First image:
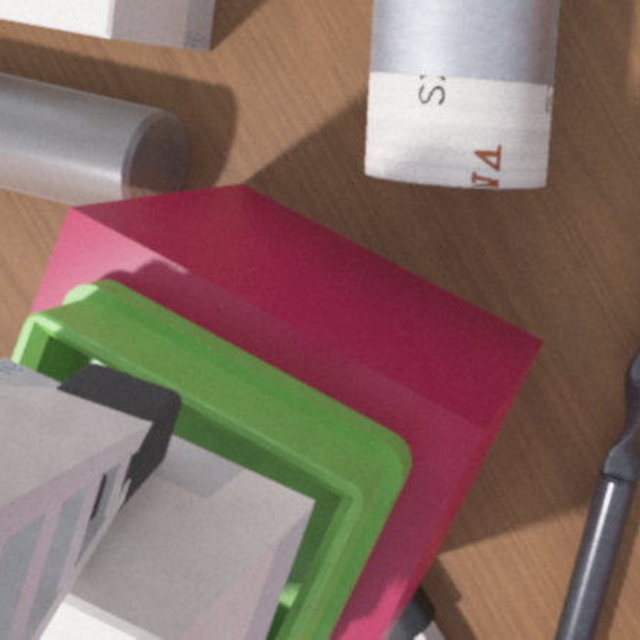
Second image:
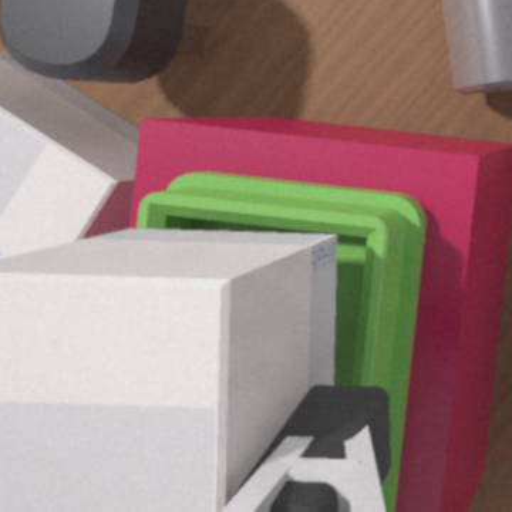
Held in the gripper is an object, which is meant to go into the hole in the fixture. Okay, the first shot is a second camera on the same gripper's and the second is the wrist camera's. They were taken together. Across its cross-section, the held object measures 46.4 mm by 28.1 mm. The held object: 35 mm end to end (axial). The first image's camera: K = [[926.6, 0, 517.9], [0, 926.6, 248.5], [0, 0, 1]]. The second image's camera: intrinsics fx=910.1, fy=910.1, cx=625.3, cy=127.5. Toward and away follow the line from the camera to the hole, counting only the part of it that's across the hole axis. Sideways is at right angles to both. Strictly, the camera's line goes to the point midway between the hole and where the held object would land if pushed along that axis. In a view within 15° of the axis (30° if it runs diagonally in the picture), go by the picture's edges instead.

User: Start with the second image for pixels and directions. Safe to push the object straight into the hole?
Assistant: No. Twist the object 5° clockwise, as seen from its back end. Then guide it straight in.
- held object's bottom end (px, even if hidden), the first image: [129, 518]
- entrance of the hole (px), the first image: [149, 506]
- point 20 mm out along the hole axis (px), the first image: [52, 575]
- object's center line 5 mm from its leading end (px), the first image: [107, 534]
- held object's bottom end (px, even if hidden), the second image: [231, 400]
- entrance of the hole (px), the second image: [244, 393]
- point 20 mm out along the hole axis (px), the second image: [173, 445]
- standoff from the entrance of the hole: 0.40 cm
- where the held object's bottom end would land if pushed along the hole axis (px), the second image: [244, 391]
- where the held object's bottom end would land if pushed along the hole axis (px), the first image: [147, 505]
